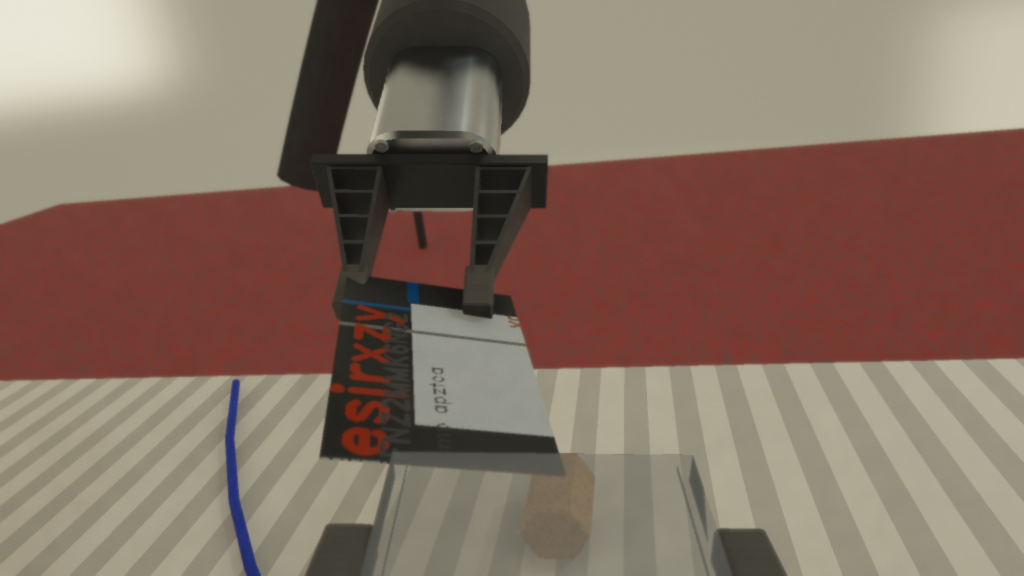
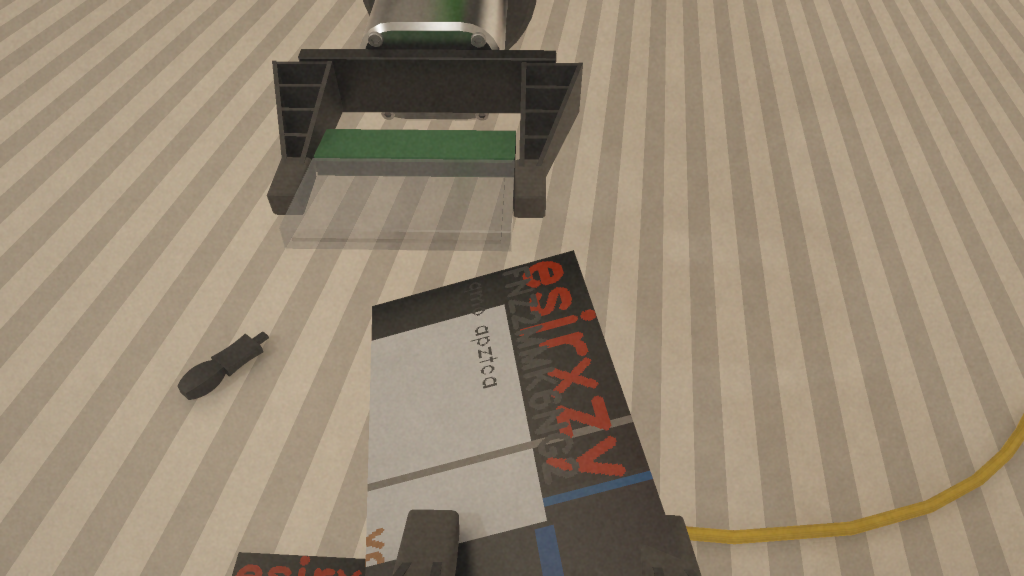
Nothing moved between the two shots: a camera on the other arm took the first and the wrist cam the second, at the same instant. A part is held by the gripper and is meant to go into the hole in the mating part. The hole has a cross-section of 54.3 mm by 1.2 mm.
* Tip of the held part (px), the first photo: (447, 467)
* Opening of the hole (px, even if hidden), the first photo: (541, 464)
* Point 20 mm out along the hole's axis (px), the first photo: (539, 404)
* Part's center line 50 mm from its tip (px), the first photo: (436, 344)
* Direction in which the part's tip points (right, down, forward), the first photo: [0.15, 0.47, -0.87]
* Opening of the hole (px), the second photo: (395, 240)
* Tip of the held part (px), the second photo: (472, 279)
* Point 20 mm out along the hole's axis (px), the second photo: (382, 292)
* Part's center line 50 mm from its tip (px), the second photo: (496, 435)
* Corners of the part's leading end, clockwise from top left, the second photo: (377, 304), (568, 251), (569, 253), (378, 306)
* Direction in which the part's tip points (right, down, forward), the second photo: [-0.14, -0.65, 0.75]
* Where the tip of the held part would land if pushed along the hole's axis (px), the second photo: (474, 262)
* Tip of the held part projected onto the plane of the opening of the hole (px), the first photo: (444, 489)
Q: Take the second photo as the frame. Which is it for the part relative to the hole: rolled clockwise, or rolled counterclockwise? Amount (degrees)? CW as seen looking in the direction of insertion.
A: Counterclockwise, 13.3°
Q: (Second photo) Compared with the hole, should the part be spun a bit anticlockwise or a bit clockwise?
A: clockwise
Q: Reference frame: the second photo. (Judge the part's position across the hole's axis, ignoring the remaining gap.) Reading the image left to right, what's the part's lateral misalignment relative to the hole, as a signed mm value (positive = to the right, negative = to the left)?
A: +21.1 mm
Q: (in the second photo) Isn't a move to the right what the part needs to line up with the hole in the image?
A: No
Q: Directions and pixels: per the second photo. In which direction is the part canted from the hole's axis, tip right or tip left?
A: Left
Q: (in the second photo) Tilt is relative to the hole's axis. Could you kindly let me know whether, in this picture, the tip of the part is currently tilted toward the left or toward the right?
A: The tip is tilted toward the left.
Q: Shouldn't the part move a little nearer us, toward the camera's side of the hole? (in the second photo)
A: Yes
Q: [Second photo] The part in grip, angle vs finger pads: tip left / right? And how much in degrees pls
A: Left, 9.5°
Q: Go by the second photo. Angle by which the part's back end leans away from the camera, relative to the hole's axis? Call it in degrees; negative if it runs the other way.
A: -2.9
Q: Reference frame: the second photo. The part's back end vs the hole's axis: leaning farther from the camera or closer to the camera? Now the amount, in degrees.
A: Closer, 2.9°
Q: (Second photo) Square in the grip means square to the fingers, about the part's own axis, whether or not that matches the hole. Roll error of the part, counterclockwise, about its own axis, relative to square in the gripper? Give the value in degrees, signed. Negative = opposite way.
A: 13.3
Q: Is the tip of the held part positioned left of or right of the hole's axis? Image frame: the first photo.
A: Left
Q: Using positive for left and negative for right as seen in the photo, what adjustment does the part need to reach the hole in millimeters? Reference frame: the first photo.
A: -19.6 mm
